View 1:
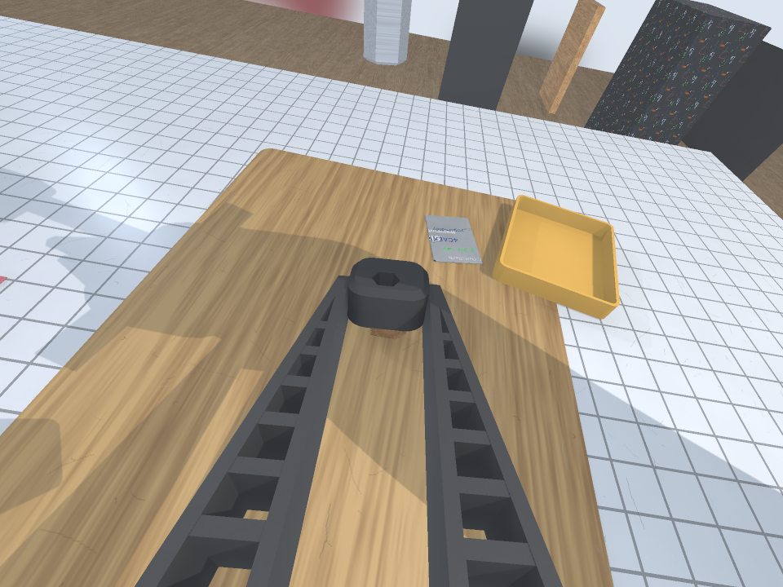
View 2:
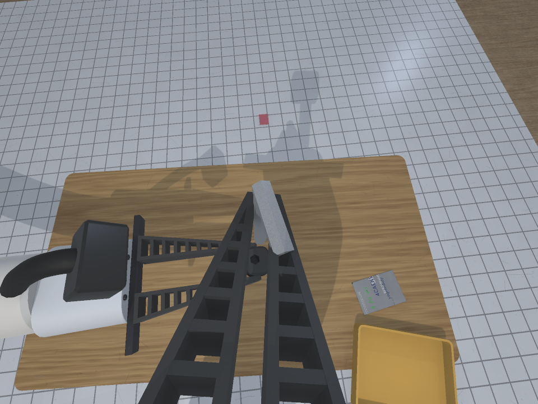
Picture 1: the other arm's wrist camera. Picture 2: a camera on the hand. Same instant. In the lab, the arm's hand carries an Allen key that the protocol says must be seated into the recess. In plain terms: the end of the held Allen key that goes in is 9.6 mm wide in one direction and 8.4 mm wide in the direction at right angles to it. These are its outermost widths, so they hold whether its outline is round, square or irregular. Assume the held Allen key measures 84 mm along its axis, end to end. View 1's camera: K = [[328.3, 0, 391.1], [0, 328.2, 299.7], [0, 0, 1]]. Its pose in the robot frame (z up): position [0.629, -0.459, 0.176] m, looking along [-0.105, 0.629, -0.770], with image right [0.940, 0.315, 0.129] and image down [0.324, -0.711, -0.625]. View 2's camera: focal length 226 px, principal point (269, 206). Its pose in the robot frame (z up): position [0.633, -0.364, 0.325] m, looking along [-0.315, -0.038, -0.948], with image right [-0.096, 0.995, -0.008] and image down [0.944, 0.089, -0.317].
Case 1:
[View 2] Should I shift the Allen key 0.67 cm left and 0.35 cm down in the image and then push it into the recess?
Not yet. That move goes the wrong way. Tilt the Allen key's rear end 10° right, pivoting on its leading end. Turn it 9° clockwise, as seen from its rear end. Shift the Allen key 0.67 cm right and 0.35 cm down in the image. Then push it straight in.

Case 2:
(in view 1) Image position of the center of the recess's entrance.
(386, 278)

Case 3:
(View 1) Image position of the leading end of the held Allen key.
(385, 61)

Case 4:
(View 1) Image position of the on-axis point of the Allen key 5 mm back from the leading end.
(386, 32)

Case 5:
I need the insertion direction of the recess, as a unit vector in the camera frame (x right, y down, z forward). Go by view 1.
[-0.08, 0.80, 0.59]

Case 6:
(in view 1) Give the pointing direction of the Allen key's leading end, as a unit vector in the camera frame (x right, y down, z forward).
[-0.07, 0.69, 0.72]

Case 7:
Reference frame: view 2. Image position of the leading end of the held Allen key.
(259, 239)

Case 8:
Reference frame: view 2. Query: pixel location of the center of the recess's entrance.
(255, 259)

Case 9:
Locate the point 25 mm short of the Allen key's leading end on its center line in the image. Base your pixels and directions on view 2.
(260, 229)

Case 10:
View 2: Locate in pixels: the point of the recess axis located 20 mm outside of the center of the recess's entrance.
(258, 255)

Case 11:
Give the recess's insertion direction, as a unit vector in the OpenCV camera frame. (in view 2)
[-0.22, 0.40, 0.89]

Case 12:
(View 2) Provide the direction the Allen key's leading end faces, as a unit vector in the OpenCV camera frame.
[-0.06, 0.38, 0.92]

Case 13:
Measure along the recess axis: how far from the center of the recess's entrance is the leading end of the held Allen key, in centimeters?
6.13 cm

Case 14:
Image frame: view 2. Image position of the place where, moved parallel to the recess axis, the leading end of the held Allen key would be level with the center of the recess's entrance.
(248, 255)

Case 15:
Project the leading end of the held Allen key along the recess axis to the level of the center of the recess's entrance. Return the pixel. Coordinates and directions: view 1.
(371, 286)

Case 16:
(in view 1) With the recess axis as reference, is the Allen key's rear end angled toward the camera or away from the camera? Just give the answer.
toward

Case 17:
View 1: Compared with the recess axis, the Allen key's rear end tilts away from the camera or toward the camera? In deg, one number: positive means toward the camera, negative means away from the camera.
10
